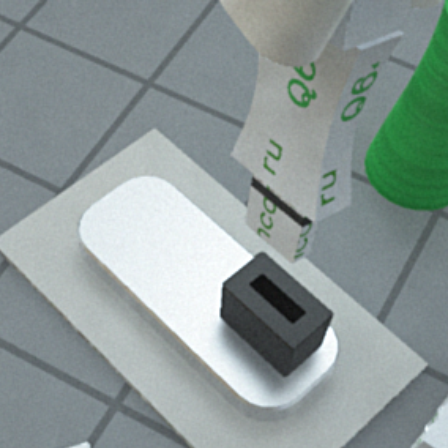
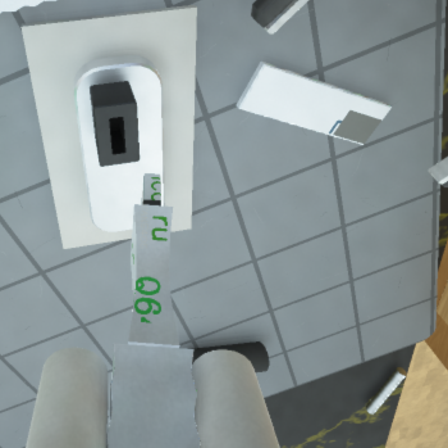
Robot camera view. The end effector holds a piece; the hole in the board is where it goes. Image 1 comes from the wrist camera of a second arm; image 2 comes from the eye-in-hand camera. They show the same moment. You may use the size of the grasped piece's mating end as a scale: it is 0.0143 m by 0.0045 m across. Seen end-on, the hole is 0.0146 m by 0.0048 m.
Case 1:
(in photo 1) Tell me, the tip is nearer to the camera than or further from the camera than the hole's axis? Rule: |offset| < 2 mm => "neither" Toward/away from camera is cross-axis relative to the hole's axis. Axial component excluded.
Nearer

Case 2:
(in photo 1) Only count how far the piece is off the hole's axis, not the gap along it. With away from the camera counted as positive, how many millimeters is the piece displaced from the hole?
-4 mm

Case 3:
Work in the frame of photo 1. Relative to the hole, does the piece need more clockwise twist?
No.

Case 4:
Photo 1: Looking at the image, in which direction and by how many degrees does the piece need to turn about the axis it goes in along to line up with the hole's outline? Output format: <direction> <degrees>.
counterclockwise 5

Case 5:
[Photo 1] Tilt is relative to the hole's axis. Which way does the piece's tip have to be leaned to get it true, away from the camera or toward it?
Away

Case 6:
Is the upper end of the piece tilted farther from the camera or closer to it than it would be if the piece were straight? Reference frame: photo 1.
farther

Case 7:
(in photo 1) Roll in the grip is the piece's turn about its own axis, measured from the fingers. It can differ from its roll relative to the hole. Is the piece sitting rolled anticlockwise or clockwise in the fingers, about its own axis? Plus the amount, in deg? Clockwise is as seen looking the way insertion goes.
Clockwise, 2 degrees

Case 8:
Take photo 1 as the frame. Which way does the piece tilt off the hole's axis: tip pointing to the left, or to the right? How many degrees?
Left, 1 degree

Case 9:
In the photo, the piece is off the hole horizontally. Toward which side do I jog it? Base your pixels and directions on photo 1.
The right side

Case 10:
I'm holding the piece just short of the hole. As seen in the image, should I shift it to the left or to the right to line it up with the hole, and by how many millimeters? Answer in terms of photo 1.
To the right, 3 mm
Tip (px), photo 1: [276, 239]
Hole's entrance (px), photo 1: [277, 298]
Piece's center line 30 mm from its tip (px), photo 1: [307, 96]
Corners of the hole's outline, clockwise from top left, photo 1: [248, 284], [262, 272], [307, 312], [292, 324]
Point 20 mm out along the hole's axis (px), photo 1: [288, 248]
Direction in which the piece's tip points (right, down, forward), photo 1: [-0.09, 0.59, 0.80]
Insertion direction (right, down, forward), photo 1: [-0.02, 0.39, 0.92]
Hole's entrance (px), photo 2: [117, 136]
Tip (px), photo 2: [150, 190]
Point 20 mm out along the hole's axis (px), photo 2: [127, 174]
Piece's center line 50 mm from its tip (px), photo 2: [149, 406]
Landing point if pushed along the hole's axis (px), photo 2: [132, 133]
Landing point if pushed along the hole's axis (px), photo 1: [262, 312]
